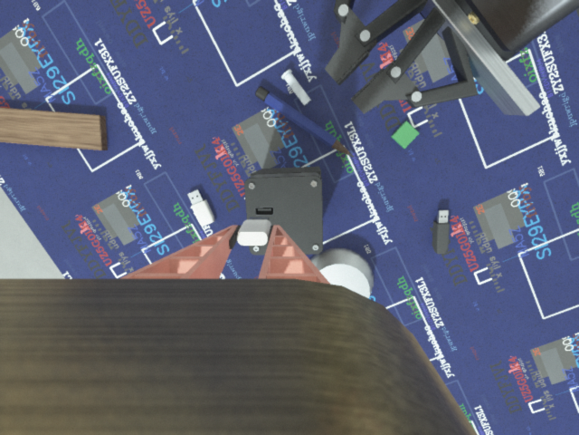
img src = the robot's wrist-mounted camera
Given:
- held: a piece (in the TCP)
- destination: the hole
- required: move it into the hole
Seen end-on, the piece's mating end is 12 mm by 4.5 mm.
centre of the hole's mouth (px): (264,211)
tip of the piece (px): (259,220)
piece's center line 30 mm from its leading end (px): (253,235)
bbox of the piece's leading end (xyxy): [249, 217, 269, 224]
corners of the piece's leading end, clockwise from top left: (249,217), (269,217), (269,224), (249,224)
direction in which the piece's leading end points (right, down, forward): [0.00, -0.24, 0.97]
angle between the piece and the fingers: 0°
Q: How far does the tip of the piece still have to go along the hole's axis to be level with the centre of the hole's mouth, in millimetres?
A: Hard to tell from nearly end-on: about 10 to 32 mm. A side view would help.
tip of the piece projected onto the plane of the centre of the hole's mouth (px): (266,210)
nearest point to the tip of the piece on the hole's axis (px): (257,221)
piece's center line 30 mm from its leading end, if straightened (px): (249,234)
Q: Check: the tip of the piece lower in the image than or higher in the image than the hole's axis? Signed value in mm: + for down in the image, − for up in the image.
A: 0
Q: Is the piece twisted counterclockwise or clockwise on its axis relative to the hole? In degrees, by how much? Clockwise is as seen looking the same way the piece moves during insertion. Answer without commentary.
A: clockwise, 3°
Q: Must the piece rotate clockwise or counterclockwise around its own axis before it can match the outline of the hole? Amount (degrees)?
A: counterclockwise, 3°
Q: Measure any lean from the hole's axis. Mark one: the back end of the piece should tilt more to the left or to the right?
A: left
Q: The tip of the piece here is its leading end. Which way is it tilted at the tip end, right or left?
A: left
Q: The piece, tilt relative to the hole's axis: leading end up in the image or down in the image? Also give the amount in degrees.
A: up, 1°
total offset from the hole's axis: 1 mm
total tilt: 4°
